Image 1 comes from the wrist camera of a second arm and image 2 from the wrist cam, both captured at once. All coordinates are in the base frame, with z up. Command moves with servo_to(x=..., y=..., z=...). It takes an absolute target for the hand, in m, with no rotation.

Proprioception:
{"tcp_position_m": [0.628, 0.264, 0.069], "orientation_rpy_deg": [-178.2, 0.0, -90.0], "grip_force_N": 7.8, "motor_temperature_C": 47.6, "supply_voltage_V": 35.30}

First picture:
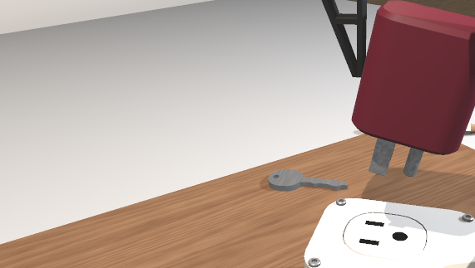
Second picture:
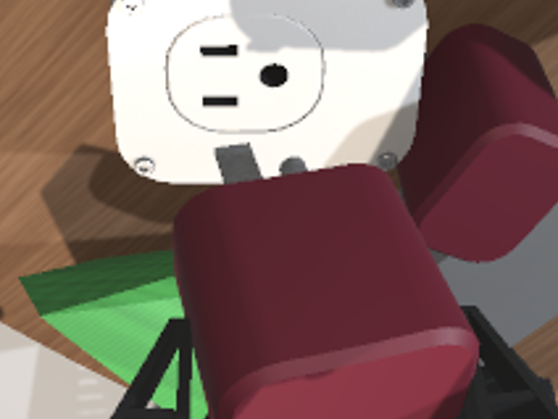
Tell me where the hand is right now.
[0.628, 0.264, 0.069]
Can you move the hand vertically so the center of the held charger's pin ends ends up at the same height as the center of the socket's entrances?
servo_to(x=0.628, y=0.264, z=0.040)
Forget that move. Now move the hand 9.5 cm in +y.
servo_to(x=0.628, y=0.359, z=0.069)
